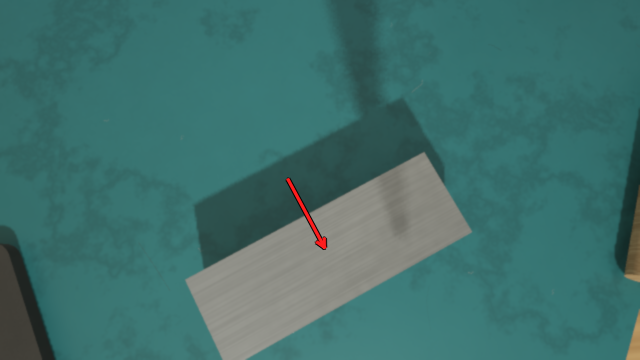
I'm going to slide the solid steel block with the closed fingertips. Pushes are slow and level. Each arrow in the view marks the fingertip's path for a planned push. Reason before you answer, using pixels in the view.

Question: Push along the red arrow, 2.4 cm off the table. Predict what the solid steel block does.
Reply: Center of mass: (329, 256)
Path: (288, 179) to (324, 247)
The line of the push goes through the center of mass.
That leaves almost no lever to turn it.
Answer: It slides along with almost no turn.
